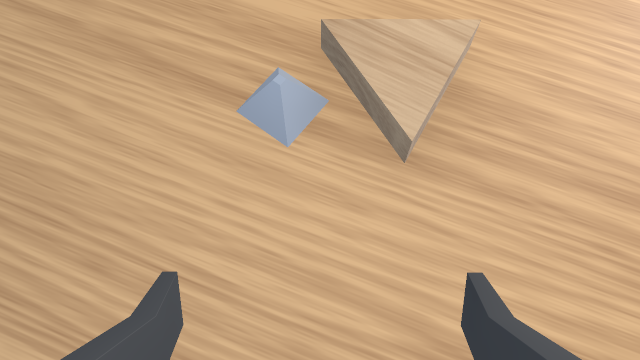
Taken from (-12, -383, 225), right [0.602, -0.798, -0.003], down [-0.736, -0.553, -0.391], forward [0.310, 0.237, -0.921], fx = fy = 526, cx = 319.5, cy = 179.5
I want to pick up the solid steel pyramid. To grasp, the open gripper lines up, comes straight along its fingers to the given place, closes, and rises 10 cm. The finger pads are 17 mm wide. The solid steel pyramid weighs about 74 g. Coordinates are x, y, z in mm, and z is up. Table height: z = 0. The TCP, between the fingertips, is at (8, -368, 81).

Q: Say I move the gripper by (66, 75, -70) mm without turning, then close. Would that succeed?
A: No

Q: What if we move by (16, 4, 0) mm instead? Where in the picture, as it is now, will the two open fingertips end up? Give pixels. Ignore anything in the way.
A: (207, 244) and (479, 245)

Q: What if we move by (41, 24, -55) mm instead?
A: (240, 206) and (431, 207)

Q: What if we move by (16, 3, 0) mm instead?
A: (210, 247) and (483, 248)

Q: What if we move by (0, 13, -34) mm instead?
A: (176, 293) and (404, 294)
